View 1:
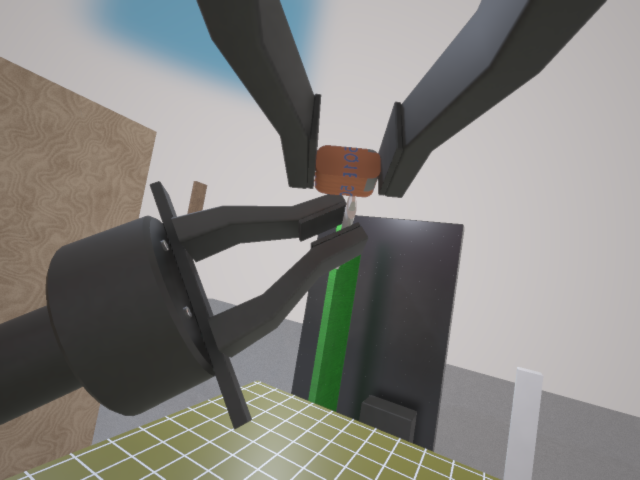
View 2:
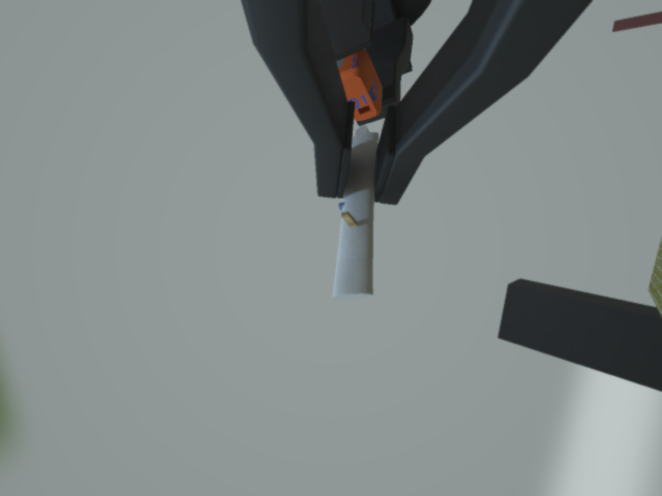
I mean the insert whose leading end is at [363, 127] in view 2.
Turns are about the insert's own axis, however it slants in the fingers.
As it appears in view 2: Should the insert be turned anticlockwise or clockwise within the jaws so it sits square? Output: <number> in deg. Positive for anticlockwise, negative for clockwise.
-31

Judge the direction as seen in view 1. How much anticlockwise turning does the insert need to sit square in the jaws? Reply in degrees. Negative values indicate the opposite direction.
31

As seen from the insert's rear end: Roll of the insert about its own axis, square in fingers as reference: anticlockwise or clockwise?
Anticlockwise

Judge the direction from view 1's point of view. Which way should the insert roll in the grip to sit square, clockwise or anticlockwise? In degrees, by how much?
Anticlockwise, 31 degrees
